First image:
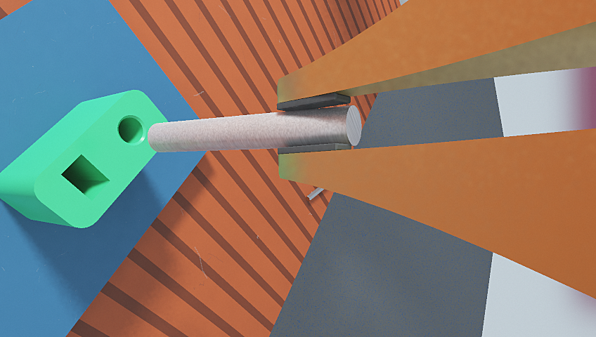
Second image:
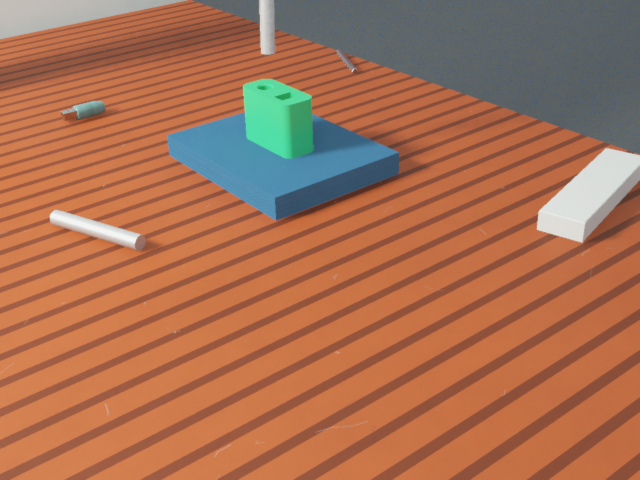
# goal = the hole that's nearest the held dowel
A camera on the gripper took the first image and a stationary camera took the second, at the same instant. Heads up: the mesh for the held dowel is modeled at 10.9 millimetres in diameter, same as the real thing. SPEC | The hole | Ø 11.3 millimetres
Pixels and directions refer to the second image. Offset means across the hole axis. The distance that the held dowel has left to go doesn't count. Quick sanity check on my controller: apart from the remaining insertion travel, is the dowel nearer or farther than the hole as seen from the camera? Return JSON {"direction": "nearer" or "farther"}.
{"direction": "nearer"}

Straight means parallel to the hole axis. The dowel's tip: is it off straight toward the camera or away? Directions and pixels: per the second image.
Toward, by 5°.

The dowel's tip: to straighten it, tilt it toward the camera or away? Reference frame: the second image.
Away, by 5°.

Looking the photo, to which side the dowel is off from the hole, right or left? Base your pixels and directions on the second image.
Right

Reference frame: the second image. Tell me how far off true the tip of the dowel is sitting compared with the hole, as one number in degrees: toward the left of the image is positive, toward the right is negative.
2°
